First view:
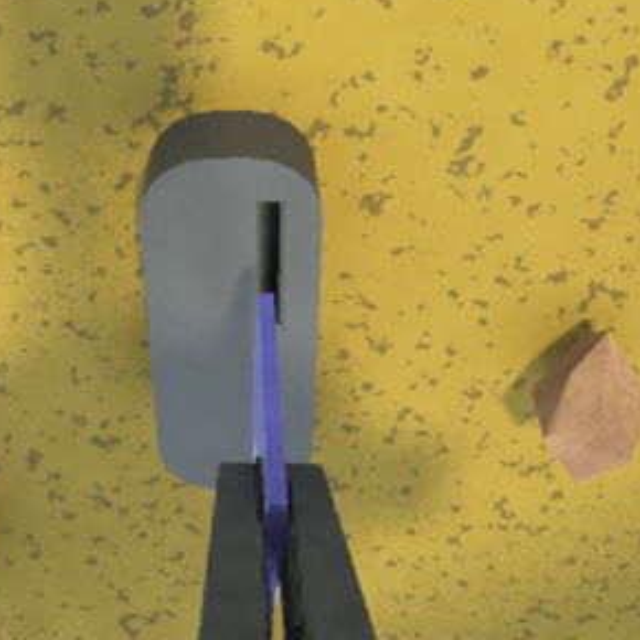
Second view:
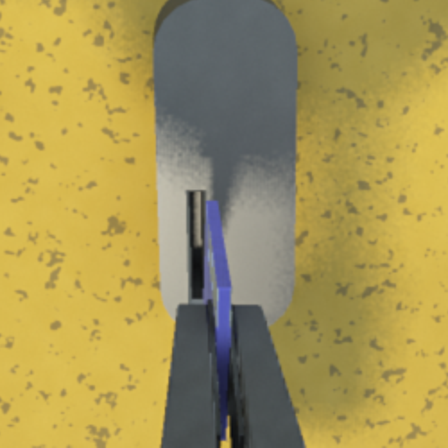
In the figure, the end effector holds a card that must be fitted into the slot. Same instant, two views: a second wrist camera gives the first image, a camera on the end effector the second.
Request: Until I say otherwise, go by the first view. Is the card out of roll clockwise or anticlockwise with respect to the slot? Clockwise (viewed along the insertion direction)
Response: clockwise
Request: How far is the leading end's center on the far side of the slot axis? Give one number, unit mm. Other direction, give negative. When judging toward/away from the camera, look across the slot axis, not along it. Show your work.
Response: The first view: leading end at x=261, y=349, slot at x=270, y=269
The second view: leading end at x=210, y=261, slot at x=197, y=248
Let g be the gap along the axis, d the offset away from the first view's camera, and s the offset to the right in the first view
s ≈ -1.9 mm
In the first view it looks 11.8 mm out along the axis: 0.64 g + 0.77 d + 0.01 s = 11.8
In the second view it looks 2.6 mm out along the axis: 0.51 g - 0.86 d - 0.04 s = 2.6
Solving: g = 12.8 mm, d = 4.7 mm
So: +4.7
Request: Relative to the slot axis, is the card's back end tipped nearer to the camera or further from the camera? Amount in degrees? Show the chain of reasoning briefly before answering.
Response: Leading end at x=261, y=349
30 mm back along its center line: x=271, y=545
If it were straight, that would be at x=266, y=533
The difference has a component of 13.6 px further from the camera
At about 5.3 px/mm, that's 13.6 / 5.3 = 2.6 mm
Its back end leans asin(2.6 / 30) = 5° that way, so its leading end points nearer to the camera
So: further, 5 deg
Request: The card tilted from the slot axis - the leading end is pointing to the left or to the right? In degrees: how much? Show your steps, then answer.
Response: Leading end at x=261, y=349
30 mm back along its center line: x=271, y=545
If it were straight, that would be at x=266, y=533
The difference has a component of 4.1 px to the right
At about 8.36 px/mm, that's 4.1 / 8.36 = 0.5 mm
Its back end leans asin(0.5 / 30) = 1° that way, so its leading end points to the left
So: left, 1 deg
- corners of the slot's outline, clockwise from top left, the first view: x=261, y=205, x=280, y=204, x=279, y=327, x=261, y=327
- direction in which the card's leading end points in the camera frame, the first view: [0.00, -0.56, 0.83]
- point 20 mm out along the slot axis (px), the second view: x=203, y=307
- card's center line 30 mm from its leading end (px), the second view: x=221, y=357
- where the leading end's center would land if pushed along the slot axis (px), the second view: x=205, y=227
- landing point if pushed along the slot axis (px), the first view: x=260, y=292
